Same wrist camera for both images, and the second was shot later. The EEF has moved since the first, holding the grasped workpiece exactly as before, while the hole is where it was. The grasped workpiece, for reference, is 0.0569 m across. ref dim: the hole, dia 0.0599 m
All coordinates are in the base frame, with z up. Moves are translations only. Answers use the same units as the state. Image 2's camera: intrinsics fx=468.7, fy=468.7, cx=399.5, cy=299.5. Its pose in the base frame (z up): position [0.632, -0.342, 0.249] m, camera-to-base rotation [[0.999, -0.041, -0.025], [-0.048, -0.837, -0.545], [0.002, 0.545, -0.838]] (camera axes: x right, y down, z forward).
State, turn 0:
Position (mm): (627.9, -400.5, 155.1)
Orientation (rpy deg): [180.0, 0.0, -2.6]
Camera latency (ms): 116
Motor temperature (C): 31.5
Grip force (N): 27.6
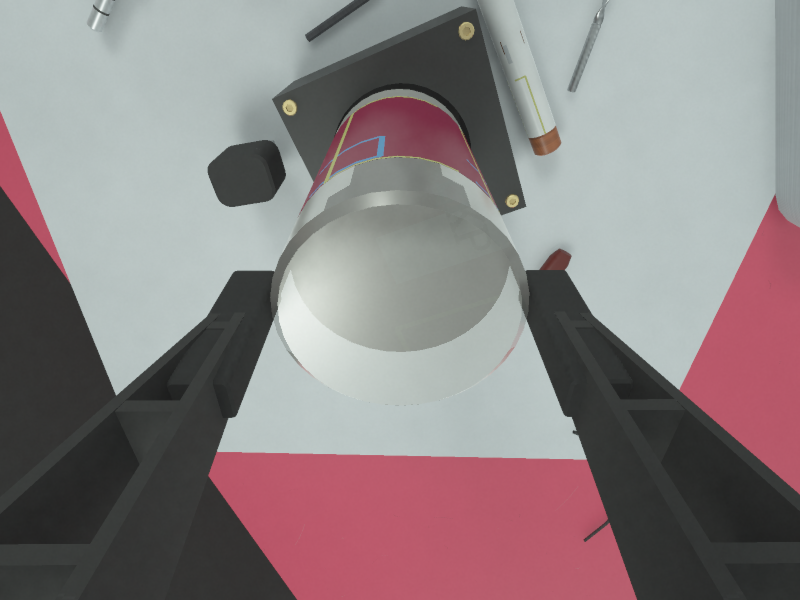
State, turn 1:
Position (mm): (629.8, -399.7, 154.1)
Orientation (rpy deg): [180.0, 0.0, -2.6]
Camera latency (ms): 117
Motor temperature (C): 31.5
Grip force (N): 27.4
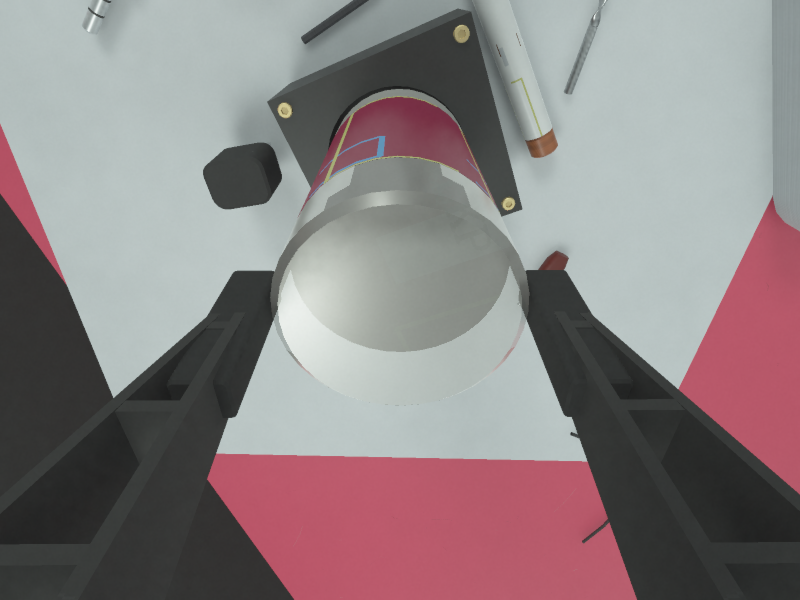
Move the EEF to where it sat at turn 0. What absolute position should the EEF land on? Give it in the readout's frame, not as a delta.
(627.9, -400.5, 155.1)

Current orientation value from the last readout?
[180.0, 0.0, -2.6]
